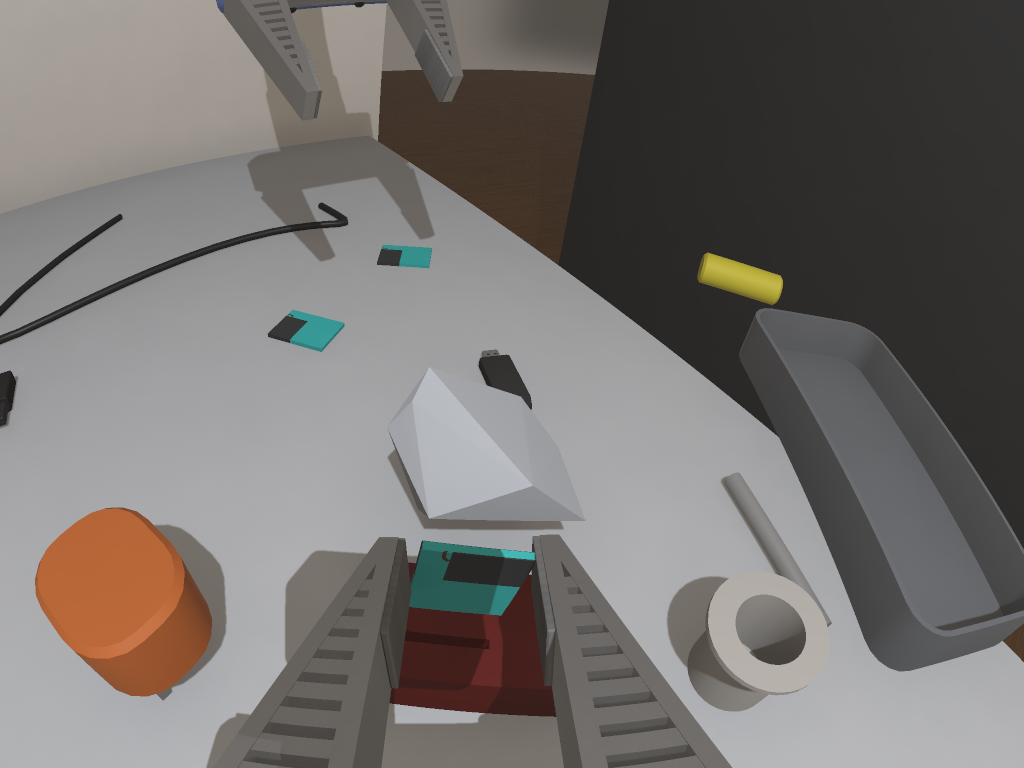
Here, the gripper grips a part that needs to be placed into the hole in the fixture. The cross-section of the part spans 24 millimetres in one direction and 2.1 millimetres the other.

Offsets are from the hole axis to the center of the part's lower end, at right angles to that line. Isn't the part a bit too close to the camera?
No
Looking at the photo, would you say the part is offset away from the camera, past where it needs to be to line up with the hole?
Yes
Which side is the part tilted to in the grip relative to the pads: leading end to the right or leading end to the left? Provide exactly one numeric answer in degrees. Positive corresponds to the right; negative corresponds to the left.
-12.9
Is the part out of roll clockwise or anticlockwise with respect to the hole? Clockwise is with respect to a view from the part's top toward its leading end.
anticlockwise
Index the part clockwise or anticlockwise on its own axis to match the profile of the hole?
clockwise
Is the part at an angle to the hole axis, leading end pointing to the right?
no
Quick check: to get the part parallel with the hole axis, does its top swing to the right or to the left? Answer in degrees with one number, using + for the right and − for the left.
-7.2
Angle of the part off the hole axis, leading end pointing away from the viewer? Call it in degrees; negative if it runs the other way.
5.5
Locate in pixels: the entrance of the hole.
(442, 640)
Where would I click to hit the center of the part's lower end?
(454, 608)
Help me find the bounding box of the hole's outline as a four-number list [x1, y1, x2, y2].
[395, 629, 489, 649]
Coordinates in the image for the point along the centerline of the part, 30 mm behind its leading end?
(478, 555)
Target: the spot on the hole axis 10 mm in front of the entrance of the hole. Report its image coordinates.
(443, 623)
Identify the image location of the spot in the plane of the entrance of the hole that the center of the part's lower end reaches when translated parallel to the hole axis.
(452, 630)
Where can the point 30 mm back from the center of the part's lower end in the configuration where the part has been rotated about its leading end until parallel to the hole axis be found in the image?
(461, 541)
